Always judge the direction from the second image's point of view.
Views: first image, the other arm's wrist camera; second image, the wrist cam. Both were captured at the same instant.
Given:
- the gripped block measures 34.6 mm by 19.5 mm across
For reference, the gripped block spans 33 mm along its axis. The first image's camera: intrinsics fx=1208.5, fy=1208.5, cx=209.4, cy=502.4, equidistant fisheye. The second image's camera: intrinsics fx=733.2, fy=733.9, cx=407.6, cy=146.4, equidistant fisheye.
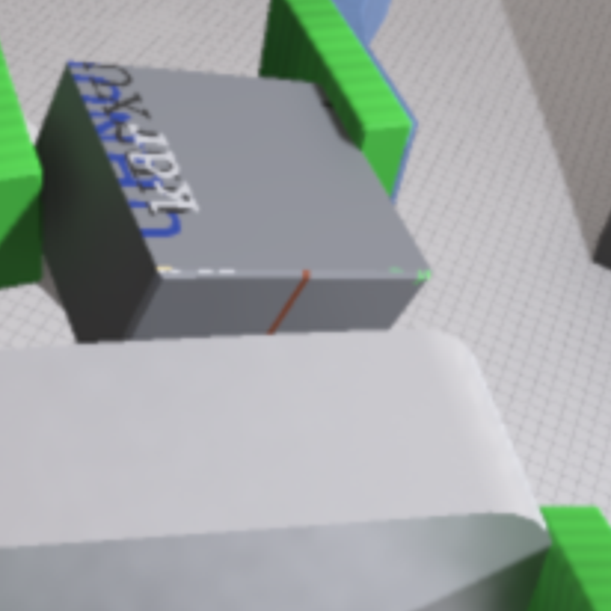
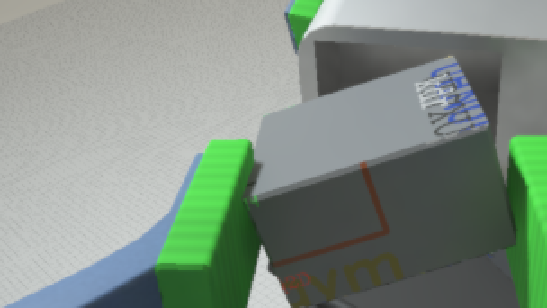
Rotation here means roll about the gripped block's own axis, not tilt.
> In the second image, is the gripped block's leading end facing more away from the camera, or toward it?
Away
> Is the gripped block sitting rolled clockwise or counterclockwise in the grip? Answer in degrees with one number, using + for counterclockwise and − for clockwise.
16.8
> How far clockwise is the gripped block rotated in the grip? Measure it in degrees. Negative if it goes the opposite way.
-16.8
